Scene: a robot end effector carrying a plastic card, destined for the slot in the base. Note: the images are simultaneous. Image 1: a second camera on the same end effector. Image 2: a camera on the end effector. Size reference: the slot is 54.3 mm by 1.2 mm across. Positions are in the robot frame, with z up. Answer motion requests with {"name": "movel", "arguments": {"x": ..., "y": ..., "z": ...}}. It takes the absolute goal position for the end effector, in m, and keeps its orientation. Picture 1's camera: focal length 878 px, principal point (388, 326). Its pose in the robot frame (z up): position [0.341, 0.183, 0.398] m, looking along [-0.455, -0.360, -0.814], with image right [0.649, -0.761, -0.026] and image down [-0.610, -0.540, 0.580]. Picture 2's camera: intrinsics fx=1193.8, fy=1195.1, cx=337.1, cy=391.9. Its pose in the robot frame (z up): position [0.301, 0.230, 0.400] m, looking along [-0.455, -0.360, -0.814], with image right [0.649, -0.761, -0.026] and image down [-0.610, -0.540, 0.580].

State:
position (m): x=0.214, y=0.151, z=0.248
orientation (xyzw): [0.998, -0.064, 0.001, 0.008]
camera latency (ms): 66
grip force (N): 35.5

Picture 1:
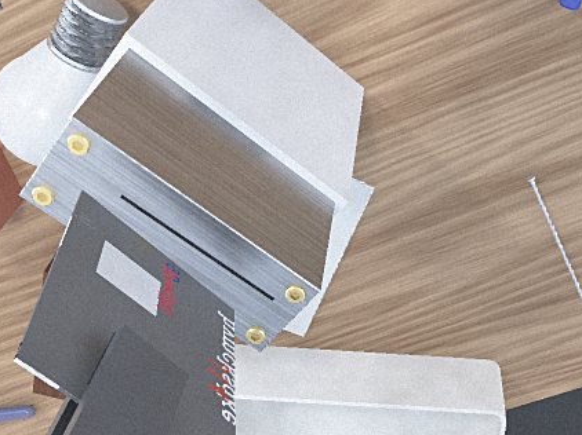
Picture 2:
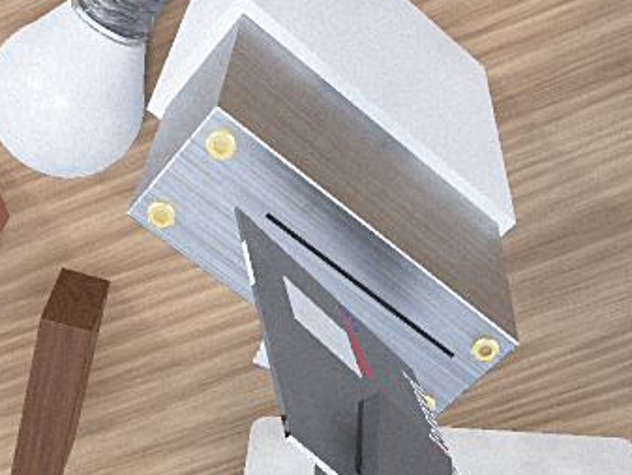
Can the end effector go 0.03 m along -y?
{"name": "movel", "arguments": {"x": 0.214, "y": 0.121, "z": 0.248}}
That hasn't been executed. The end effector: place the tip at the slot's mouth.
{"name": "movel", "arguments": {"x": 0.214, "y": 0.141, "z": 0.234}}
